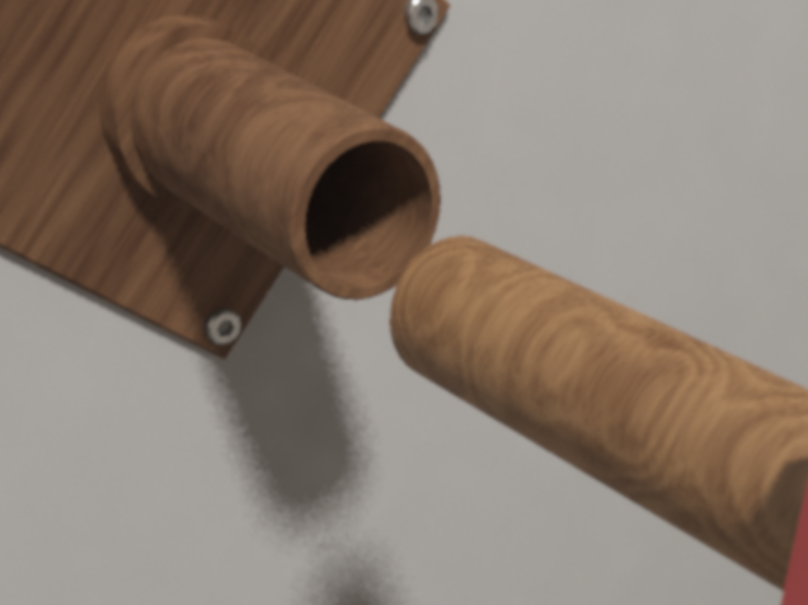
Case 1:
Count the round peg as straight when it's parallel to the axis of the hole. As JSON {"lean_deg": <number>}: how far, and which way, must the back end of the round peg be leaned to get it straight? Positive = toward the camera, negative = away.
{"lean_deg": -4}
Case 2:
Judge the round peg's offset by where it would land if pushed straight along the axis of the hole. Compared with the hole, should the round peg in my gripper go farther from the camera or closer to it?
It should go closer to the camera.
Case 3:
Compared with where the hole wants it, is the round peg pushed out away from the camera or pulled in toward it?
Pushed out
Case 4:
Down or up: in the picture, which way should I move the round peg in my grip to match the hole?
up
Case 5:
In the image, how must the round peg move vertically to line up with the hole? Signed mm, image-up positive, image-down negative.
+5 mm
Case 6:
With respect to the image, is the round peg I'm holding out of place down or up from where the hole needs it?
down
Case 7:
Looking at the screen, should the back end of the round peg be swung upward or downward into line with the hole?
downward
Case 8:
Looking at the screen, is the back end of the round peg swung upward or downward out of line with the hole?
upward
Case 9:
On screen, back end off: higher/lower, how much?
Higher, 3°
